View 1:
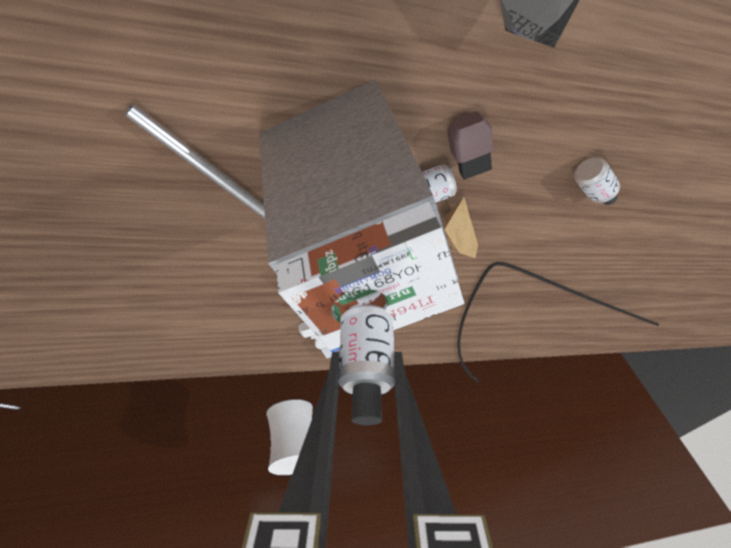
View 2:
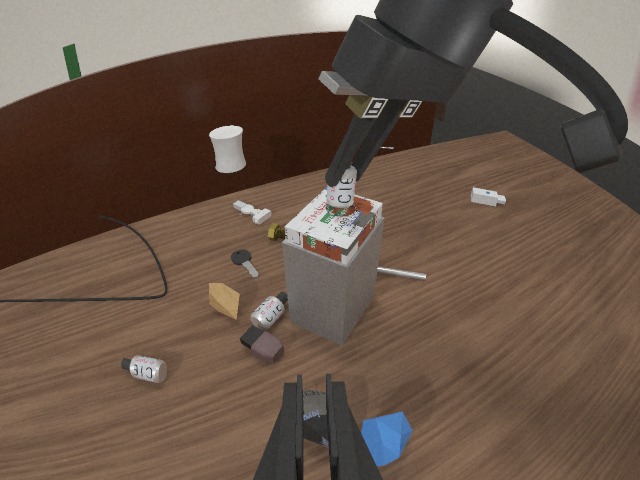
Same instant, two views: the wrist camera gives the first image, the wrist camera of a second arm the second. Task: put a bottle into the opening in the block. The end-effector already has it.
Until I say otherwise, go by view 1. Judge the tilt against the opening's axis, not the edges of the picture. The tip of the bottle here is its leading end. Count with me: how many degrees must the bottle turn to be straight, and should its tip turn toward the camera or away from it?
4 degrees, away from the camera.
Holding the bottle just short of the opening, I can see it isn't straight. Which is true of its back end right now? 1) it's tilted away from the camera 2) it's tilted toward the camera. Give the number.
1
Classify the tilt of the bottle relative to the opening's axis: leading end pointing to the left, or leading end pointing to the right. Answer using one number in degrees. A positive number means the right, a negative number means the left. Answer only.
12
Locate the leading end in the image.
(366, 315)
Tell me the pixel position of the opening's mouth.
(359, 307)
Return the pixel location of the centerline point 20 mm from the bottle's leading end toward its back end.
(366, 361)
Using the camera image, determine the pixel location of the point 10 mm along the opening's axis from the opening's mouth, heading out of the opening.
(364, 327)
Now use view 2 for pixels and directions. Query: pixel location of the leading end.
(339, 203)
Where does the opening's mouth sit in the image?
(340, 207)
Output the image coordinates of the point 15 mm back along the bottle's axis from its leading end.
(341, 185)
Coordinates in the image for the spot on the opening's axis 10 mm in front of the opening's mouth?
(341, 197)
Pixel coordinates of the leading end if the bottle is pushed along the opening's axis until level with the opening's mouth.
(339, 208)
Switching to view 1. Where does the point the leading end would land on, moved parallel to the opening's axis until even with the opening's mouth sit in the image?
(364, 306)
